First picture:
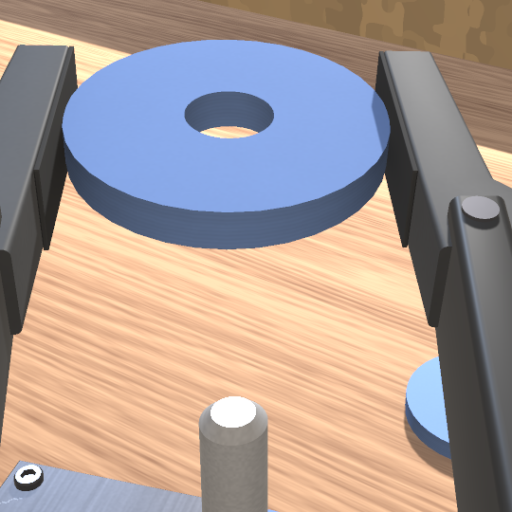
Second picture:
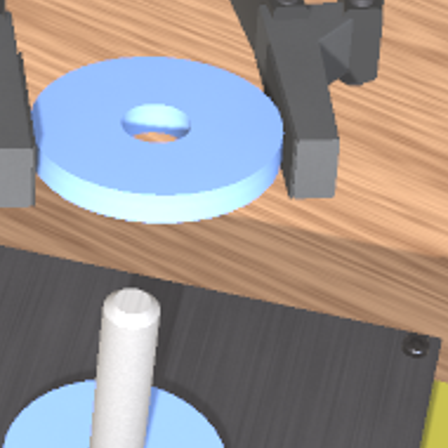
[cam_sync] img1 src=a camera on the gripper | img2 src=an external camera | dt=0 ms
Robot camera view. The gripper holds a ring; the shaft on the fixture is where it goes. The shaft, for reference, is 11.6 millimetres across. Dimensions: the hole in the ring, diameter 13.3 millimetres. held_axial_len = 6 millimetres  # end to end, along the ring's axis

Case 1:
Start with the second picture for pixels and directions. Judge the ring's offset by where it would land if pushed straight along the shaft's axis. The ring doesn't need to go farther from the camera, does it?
Yes, it does.
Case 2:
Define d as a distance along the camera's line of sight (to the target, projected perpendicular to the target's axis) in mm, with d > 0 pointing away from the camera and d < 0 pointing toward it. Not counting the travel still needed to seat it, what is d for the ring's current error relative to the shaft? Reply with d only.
-6.2
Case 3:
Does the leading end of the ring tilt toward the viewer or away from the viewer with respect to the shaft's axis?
toward
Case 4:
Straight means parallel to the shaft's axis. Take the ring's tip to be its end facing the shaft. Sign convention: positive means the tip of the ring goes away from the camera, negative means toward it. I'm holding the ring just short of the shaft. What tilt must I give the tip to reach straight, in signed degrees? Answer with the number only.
7
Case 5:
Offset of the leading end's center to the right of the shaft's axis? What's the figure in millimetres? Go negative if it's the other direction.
1.1
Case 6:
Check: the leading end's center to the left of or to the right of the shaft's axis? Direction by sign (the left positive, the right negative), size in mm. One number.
-1.1
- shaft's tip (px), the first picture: [233, 411]
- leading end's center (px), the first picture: [229, 149]
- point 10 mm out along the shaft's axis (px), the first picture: [232, 363]
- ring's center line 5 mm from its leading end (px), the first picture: [229, 121]
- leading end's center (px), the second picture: [154, 151]
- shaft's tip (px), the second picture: [132, 301]
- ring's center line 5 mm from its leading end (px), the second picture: [156, 129]
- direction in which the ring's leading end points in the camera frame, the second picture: [-0.02, 0.83, 0.56]
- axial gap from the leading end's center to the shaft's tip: 45.6 mm
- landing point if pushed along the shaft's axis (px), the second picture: [135, 323]
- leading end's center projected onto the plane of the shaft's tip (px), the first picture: [233, 386]
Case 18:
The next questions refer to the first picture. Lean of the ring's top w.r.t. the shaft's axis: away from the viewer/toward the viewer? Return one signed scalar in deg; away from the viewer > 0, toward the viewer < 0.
-8
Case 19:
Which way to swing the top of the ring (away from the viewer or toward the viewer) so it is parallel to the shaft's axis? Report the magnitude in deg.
away, 8°
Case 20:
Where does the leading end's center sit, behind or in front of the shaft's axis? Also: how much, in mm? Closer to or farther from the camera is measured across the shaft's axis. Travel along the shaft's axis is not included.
behind, 6.3 mm
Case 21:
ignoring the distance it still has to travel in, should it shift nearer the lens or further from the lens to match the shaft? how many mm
nearer the lens, 6.3 mm
